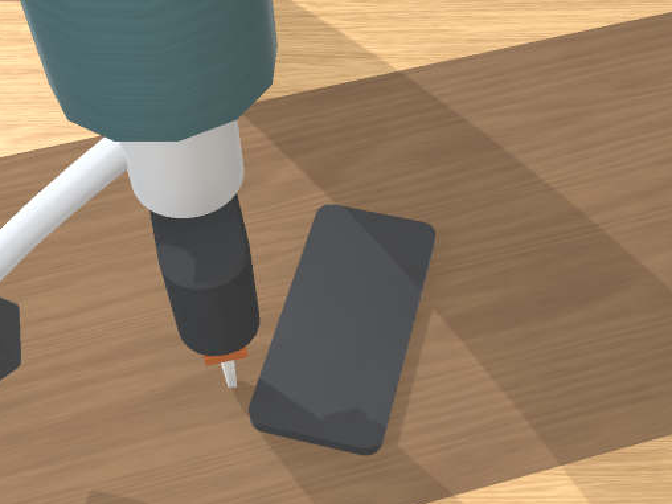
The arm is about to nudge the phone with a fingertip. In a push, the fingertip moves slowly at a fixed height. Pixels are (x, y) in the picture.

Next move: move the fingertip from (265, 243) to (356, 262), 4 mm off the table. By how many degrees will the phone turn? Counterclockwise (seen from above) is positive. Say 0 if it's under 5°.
-20
